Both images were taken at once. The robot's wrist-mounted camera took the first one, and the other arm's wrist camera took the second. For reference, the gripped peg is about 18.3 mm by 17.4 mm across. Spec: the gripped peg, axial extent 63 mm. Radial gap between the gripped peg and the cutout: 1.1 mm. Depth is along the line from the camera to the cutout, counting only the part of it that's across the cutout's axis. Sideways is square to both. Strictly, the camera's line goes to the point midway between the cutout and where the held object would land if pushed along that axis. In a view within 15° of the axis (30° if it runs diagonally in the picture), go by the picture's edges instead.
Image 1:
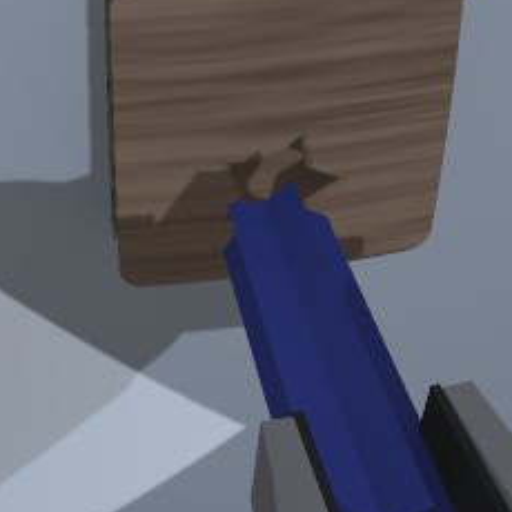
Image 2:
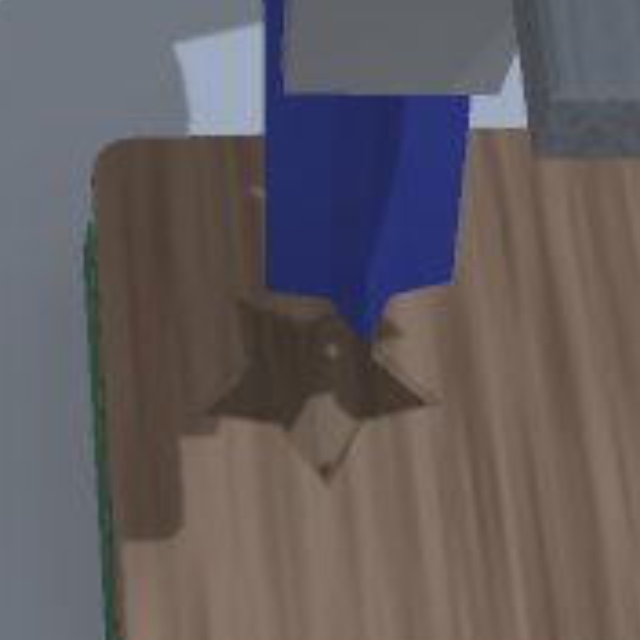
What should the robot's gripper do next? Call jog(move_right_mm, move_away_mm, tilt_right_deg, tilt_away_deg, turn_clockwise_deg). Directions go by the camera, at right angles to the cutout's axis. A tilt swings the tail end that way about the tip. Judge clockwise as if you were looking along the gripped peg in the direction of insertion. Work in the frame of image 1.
jog(3.4, 4.8, 1, -4, -1)
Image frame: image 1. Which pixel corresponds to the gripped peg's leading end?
(270, 222)
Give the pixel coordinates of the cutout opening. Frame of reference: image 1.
(278, 190)
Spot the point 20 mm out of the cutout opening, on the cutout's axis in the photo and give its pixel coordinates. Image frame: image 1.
(307, 257)
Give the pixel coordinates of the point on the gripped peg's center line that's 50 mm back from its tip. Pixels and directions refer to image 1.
(360, 462)
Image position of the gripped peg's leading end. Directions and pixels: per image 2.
(356, 260)
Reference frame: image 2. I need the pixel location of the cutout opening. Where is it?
(315, 373)
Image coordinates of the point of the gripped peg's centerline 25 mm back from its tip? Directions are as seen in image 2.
(363, 113)
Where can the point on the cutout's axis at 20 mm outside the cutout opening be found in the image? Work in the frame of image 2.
(331, 267)
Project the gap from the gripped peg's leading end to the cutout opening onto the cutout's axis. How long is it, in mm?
13.5 mm
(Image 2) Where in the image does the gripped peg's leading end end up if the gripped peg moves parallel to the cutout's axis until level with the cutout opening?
(344, 331)
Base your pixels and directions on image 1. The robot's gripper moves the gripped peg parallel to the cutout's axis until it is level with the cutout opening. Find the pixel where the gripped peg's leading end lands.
(253, 178)
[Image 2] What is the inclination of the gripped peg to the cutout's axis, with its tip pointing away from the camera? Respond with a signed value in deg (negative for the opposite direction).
1
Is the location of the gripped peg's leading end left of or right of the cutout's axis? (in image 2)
right
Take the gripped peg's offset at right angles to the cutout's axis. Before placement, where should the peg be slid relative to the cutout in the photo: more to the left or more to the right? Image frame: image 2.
It should be slid more to the left.
